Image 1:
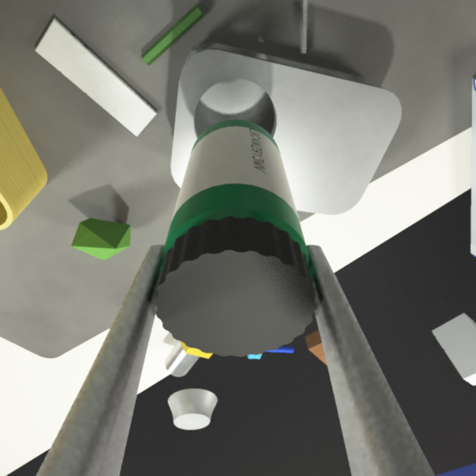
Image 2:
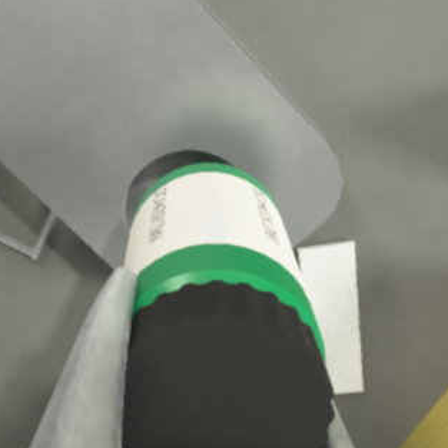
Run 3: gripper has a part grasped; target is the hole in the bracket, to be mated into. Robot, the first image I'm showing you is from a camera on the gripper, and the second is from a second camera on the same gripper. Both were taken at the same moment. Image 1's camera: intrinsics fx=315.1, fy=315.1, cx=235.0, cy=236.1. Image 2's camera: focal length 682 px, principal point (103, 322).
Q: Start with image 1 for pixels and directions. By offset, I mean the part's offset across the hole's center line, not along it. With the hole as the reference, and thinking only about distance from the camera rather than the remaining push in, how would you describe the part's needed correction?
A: Closer to the camera

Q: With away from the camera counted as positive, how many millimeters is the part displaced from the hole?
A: 7.2 mm

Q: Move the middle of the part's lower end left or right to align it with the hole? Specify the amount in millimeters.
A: 3.3 mm right

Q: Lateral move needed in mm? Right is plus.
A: 3.3 mm

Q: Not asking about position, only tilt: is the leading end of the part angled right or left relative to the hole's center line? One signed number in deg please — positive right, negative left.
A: 3.8
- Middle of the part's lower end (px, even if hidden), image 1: (235, 163)
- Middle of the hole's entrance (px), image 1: (235, 124)
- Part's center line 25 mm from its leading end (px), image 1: (235, 192)
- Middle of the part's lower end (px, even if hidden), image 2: (204, 233)
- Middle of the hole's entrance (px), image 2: (188, 217)
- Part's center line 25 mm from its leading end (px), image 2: (207, 272)
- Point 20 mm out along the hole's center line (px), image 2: (184, 239)
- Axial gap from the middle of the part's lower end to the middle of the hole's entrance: 29.9 mm
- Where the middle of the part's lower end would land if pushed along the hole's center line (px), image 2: (208, 200)
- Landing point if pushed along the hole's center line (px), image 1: (231, 139)

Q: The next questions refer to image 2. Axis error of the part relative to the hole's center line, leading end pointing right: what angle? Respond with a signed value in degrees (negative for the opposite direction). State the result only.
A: -3.6

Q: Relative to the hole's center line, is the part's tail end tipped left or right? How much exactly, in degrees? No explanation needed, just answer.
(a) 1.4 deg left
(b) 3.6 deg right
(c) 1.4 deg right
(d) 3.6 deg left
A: b

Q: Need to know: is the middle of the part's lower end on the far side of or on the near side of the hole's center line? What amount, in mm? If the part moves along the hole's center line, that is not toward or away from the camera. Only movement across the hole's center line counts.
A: 5.9 mm to the near side

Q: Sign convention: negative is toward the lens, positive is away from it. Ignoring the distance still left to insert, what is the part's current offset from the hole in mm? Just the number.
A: -5.9
